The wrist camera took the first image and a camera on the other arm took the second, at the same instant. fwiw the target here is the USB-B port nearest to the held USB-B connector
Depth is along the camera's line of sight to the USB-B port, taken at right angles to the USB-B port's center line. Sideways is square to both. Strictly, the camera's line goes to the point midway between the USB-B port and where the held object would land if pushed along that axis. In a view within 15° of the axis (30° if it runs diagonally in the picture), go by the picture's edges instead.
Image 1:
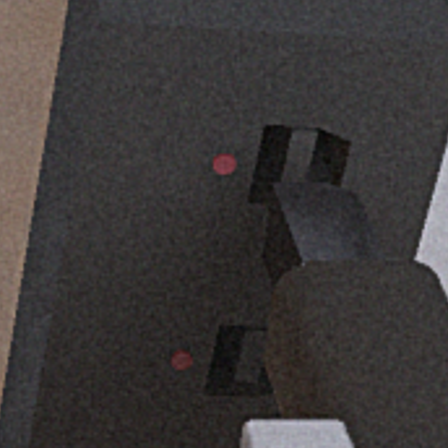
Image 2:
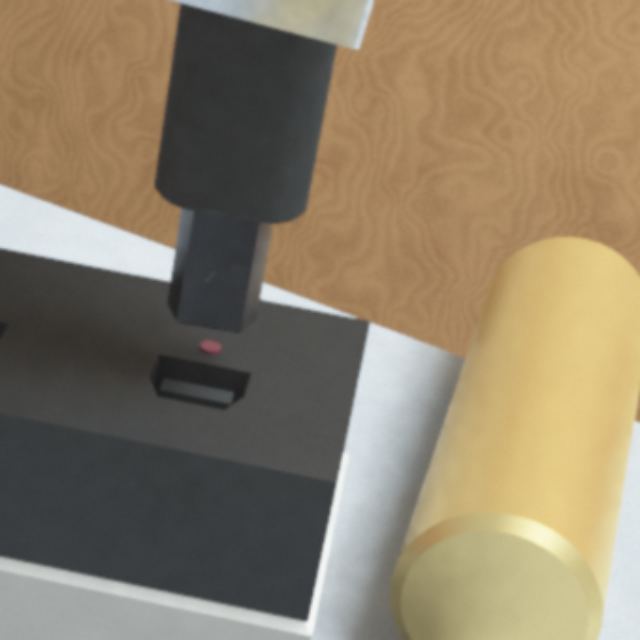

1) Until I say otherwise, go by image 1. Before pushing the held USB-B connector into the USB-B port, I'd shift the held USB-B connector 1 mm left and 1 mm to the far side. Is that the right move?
No. That move goes the wrong way. Twist the held USB-B connector 4 degrees clockwise, as seen from its rear end. Move the held USB-B connector 1 mm right and 1 mm to the far side. Then push it straight in.
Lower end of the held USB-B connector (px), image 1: (309, 217)
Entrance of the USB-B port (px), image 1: (300, 166)
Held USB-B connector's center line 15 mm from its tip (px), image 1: (360, 345)
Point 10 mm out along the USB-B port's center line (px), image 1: (328, 244)
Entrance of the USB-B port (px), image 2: (198, 383)
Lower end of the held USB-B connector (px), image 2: (211, 310)
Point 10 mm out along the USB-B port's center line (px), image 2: (214, 283)
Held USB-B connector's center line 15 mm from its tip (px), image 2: (237, 154)
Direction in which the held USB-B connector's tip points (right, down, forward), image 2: [-0.14, 0.85, 0.51]
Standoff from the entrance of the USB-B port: 7 mm
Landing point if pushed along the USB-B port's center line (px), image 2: (201, 378)
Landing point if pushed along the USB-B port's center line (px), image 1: (290, 165)

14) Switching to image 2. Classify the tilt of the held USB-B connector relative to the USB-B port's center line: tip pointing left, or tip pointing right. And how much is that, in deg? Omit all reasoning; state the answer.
0 degrees

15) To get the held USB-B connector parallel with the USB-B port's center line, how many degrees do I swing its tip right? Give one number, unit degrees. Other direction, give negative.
0
